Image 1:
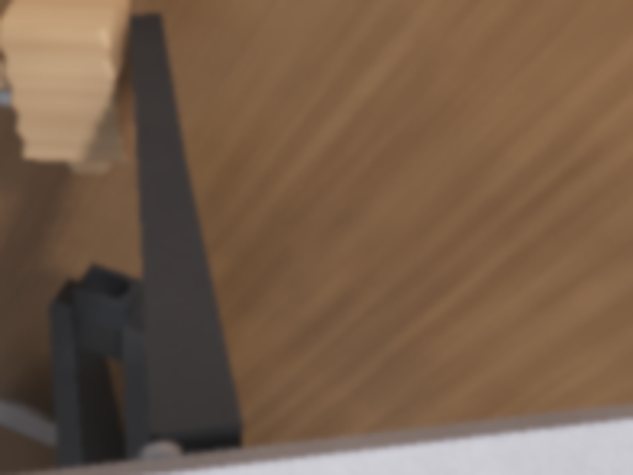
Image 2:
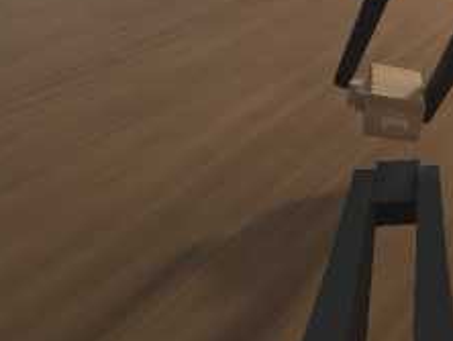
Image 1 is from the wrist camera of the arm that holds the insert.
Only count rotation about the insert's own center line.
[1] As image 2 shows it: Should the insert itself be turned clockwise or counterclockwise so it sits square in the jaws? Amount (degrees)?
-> clockwise, 14.0°
